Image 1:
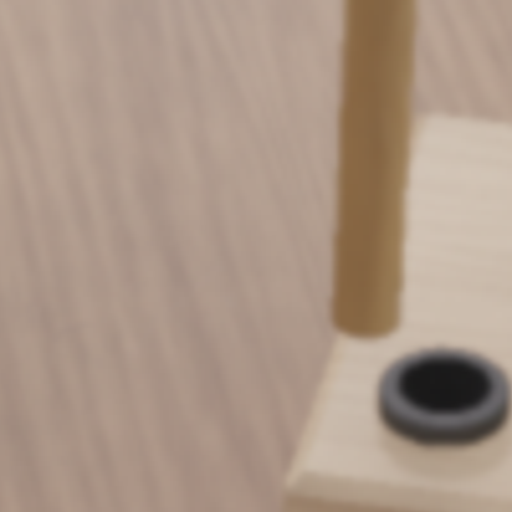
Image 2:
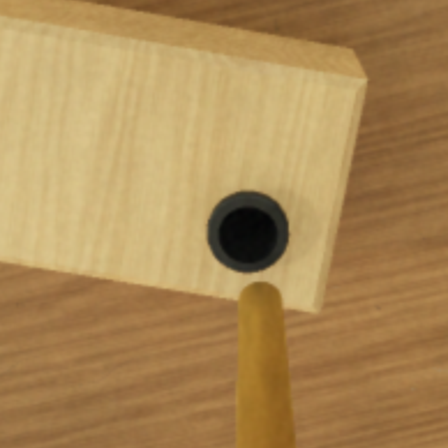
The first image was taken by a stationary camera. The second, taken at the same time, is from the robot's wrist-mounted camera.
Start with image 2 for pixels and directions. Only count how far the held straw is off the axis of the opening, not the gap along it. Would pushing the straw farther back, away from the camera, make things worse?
Yes
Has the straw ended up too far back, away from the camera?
Yes
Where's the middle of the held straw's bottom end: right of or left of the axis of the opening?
right
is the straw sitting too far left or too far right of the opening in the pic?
too far right
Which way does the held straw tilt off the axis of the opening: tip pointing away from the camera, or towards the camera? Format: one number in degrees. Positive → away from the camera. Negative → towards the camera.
1
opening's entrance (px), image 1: (444, 385)
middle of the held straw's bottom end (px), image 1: (366, 318)
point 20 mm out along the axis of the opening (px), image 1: (449, 230)
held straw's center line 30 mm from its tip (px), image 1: (376, 79)
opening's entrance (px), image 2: (248, 235)
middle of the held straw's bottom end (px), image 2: (260, 302)
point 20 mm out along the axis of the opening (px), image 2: (248, 276)
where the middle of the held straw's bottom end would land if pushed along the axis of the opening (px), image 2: (259, 280)
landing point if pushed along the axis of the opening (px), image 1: (364, 394)
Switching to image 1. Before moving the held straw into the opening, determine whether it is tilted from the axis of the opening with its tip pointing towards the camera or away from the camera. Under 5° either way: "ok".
ok
